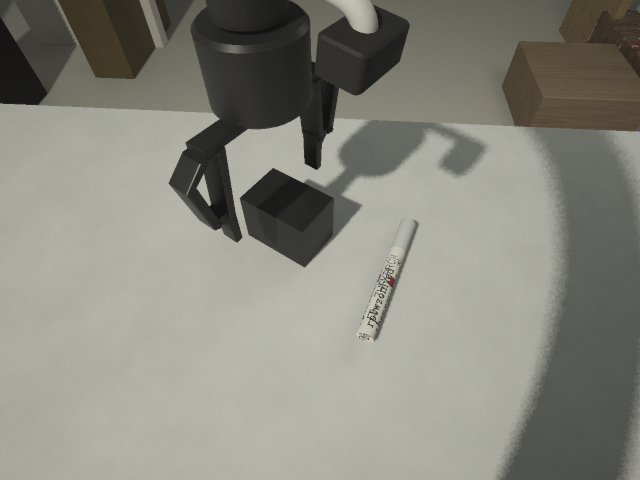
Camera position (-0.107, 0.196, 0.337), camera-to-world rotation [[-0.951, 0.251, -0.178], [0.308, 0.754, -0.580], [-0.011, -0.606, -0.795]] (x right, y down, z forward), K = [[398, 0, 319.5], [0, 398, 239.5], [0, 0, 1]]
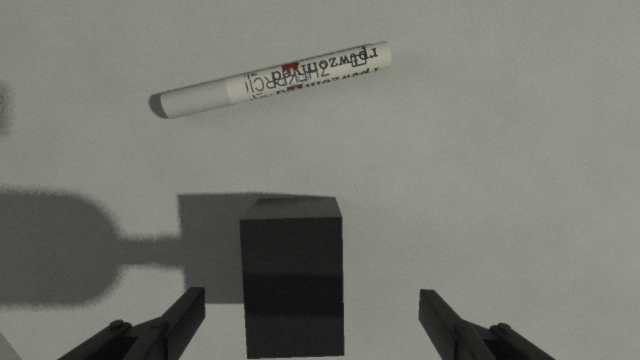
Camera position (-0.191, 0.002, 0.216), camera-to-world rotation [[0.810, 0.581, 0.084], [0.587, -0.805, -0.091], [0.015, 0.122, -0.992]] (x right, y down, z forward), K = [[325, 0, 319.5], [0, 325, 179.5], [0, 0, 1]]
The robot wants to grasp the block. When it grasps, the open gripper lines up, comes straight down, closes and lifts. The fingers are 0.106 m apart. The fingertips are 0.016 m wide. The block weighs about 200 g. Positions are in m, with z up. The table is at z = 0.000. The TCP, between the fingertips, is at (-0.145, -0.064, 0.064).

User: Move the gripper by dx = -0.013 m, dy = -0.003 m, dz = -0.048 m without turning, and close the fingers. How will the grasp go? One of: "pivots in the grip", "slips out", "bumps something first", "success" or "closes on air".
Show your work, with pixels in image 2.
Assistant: Open fingertips: (211, 257) and (377, 259)
Their height above the table: 0.016 m
Way in: clear.
The fingers overlap it by 0.042 m from their tips.
Width at the pads: 0.052 m
Once gripped, the pads press on it head-on.
Weight: about 200 g
Center of mass: (296, 267), 0.002 m horizontally from the middle of where it's gripped
The pads can hold that.
Answer: success
